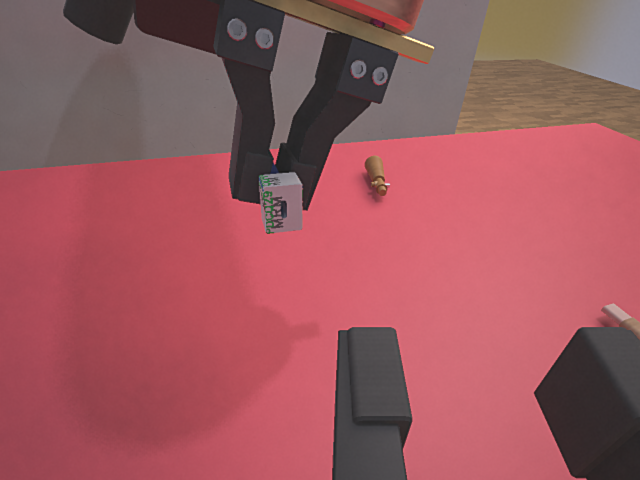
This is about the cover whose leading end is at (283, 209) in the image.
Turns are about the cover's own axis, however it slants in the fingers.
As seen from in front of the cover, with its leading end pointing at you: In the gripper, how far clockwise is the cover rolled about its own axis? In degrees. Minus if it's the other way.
-16
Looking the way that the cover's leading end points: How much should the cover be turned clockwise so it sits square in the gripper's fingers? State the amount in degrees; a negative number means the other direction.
-16
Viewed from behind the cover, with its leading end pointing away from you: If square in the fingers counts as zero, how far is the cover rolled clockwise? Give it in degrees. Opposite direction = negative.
16
